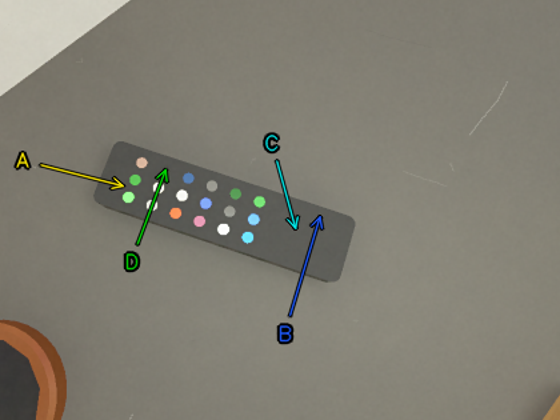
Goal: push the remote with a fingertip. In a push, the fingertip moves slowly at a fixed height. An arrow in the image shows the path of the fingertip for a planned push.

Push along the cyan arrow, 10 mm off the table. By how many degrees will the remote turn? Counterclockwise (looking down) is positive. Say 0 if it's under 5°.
-18
